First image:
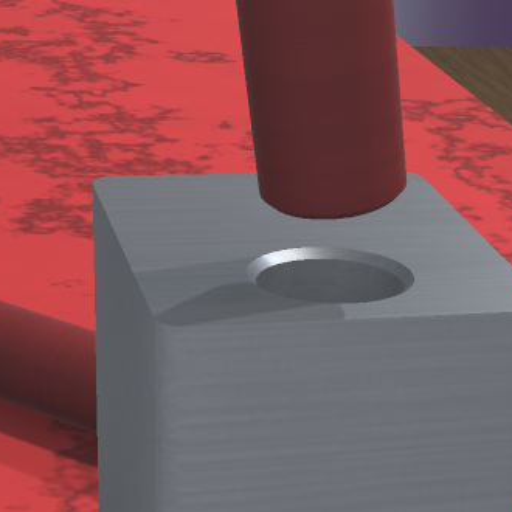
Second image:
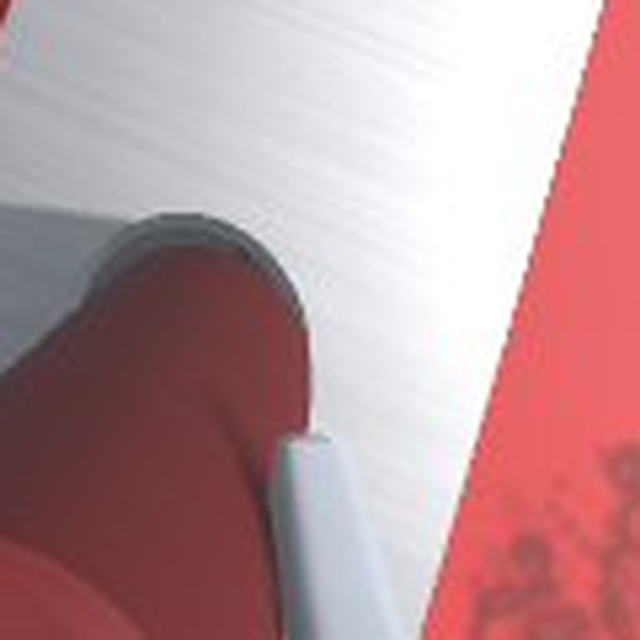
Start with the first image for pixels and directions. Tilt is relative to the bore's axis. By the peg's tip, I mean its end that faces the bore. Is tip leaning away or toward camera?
away
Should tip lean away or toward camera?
toward
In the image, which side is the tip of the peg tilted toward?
Right
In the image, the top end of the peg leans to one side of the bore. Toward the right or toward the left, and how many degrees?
Toward the left, 7°
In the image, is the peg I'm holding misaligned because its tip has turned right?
Yes
